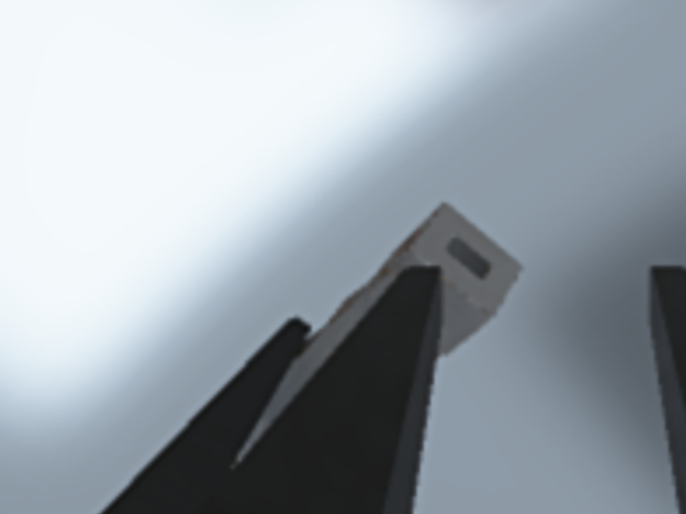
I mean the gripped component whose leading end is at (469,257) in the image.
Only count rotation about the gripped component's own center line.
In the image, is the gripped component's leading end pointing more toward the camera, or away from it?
Toward
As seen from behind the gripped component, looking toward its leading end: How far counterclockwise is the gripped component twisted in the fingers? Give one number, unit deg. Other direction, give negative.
5
